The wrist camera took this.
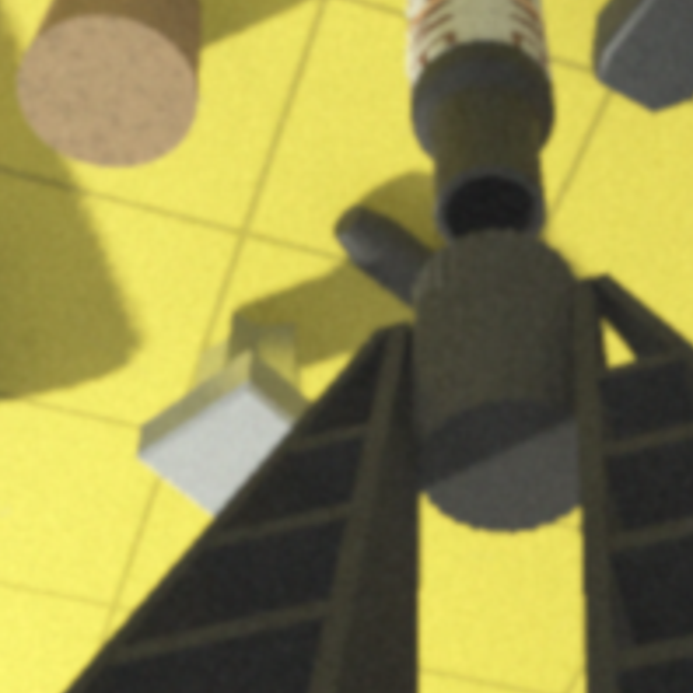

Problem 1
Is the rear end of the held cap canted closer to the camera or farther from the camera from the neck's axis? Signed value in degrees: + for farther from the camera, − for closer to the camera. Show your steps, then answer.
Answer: If it were straight, the held cap would be seen about 38° from end-on
It's seen about 38° from end-on
Its rear end leans 38 - 38 = 0°
Answer: 0
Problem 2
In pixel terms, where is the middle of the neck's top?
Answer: [491, 214]
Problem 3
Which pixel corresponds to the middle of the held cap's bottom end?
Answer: [496, 296]
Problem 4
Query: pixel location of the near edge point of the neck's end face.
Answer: [487, 166]
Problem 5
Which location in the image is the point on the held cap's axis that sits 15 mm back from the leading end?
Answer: [504, 396]
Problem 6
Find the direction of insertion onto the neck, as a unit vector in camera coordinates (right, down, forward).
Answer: [-0.05, -0.60, 0.80]
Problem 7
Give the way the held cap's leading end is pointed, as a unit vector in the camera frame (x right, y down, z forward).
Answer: [-0.05, -0.60, 0.80]
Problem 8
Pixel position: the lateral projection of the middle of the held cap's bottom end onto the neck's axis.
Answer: [497, 296]
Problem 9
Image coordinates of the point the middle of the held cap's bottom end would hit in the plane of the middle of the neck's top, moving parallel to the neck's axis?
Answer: [490, 214]
